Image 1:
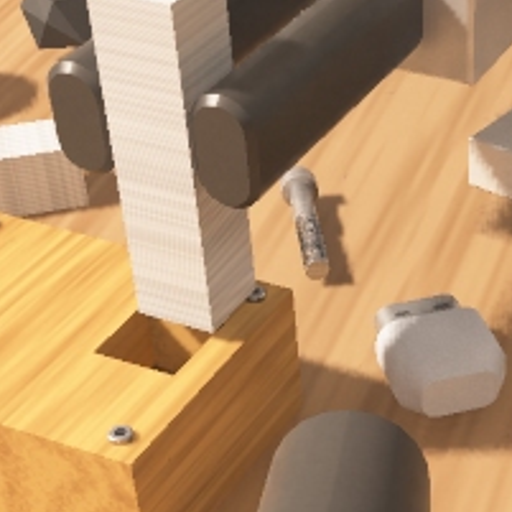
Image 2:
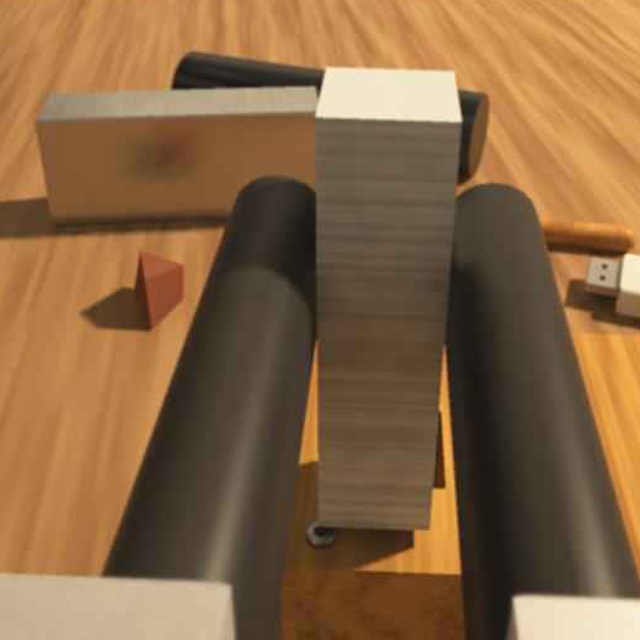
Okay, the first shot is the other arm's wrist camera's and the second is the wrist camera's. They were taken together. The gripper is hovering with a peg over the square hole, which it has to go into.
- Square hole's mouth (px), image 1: (159, 338)
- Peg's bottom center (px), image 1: (198, 300)
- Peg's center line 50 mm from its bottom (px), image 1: (166, 65)
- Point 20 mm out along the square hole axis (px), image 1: (145, 250)
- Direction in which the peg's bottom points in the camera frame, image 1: [0.00, 0.77, 0.64]
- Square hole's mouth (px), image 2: (390, 446)
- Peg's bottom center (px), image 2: (375, 485)
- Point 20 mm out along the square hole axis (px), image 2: (394, 352)
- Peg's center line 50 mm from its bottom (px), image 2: (385, 208)
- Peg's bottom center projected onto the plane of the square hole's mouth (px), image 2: (375, 496)
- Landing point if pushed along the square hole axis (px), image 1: (199, 309)

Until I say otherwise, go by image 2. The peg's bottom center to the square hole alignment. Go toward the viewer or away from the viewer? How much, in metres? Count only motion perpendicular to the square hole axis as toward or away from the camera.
Away, 0.0113 m
